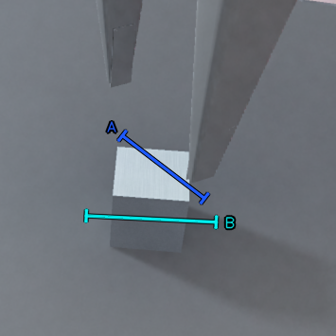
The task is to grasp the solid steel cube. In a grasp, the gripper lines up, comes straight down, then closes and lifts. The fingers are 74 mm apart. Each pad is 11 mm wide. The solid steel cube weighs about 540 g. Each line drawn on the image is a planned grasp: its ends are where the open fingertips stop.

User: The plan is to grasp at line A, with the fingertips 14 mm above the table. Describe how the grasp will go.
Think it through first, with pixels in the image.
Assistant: Open fingertips: (122, 135) and (204, 198)
Way in: clear.
The fingers overlap it by 27 mm from their tips.
They only catch its edge, so the first finger pushes it aside.
Answer: A finger catches its edge, and pushes it aside.
